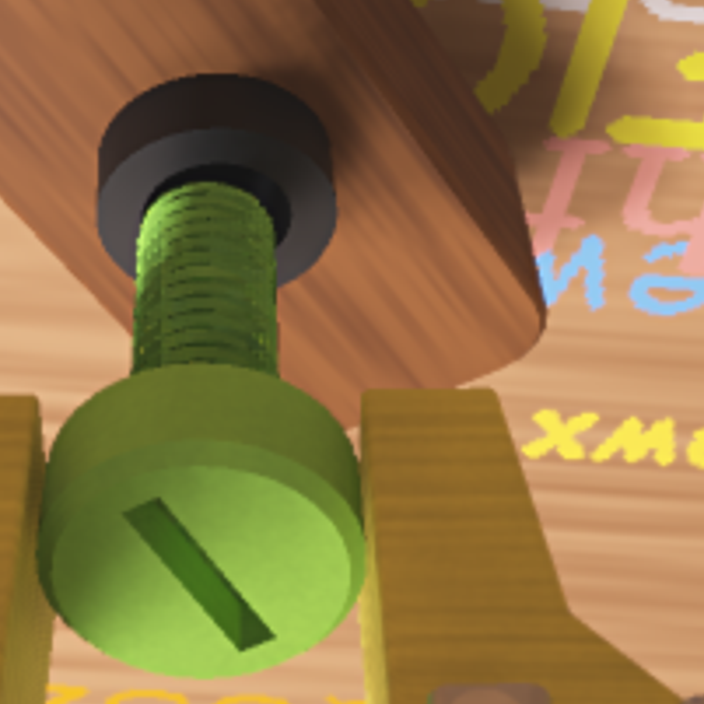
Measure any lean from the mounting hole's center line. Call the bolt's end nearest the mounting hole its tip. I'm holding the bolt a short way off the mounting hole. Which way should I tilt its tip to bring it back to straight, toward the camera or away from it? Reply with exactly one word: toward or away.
toward
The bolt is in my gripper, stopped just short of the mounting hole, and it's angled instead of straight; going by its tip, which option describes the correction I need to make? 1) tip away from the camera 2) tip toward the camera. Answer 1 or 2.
2
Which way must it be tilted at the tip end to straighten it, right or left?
left
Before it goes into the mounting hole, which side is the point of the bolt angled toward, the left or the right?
It's angled toward the right.
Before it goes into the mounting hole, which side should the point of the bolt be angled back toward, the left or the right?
It should be angled back toward the left.
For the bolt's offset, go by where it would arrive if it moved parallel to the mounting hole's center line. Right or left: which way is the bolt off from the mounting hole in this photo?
It's off to the left.
